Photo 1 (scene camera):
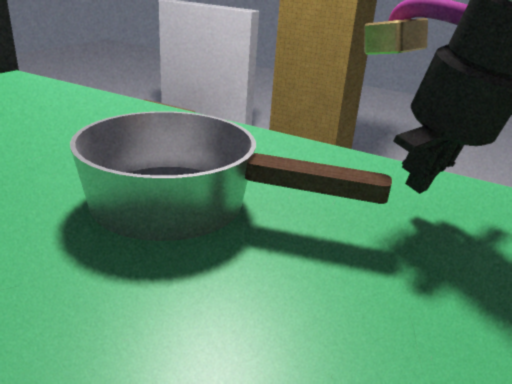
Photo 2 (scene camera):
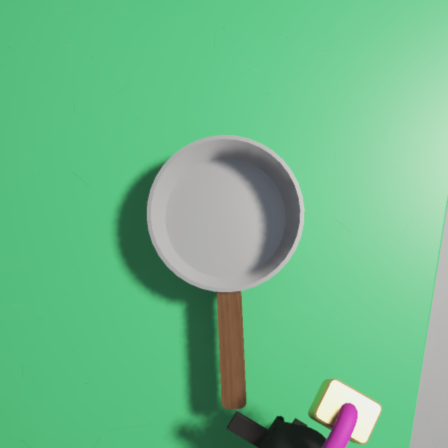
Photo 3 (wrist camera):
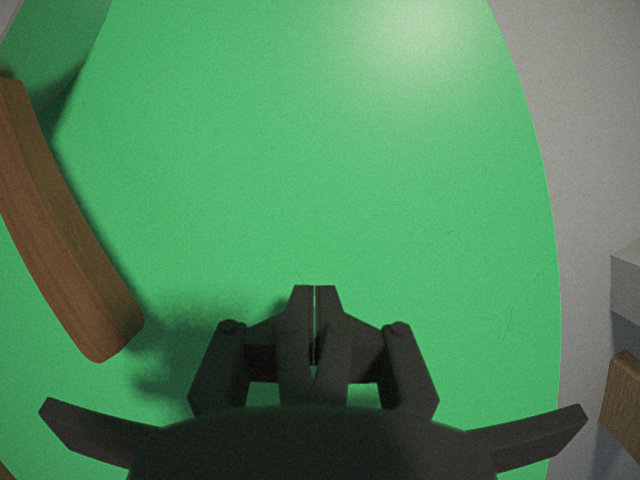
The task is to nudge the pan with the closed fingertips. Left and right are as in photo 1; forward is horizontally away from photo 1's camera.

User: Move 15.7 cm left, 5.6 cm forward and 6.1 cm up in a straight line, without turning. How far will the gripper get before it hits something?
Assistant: All the way
